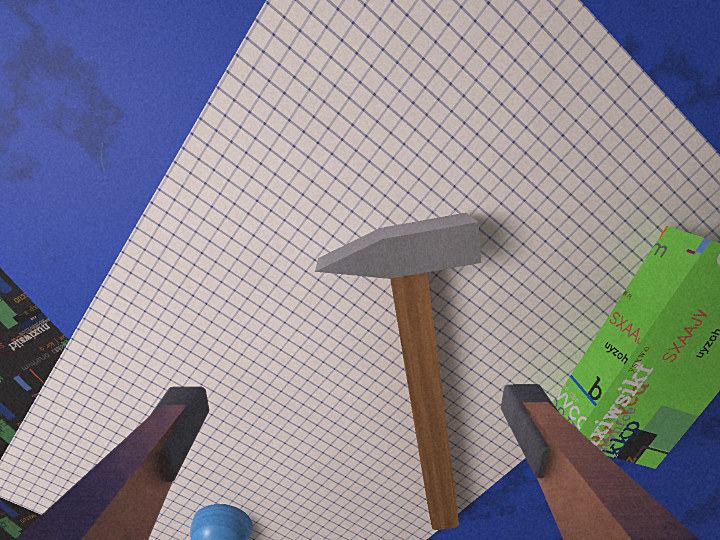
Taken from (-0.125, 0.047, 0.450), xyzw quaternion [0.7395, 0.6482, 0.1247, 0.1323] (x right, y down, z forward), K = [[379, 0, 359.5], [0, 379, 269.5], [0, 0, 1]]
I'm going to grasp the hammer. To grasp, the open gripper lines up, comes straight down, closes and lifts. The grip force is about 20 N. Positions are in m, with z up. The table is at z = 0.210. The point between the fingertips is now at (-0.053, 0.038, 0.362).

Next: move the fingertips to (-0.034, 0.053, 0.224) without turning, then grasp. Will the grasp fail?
No

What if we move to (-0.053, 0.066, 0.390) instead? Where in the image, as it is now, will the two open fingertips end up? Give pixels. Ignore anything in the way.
(287, 473) and (677, 469)

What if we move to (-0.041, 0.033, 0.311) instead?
(249, 342) and (447, 341)

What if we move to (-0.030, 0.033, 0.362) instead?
(211, 461) and (484, 458)

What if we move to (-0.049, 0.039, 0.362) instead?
(214, 408) and (504, 406)

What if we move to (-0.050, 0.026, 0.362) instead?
(171, 411) and (461, 409)

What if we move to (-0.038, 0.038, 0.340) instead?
(242, 391) and (479, 390)

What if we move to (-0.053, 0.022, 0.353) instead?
(170, 384) and (441, 383)
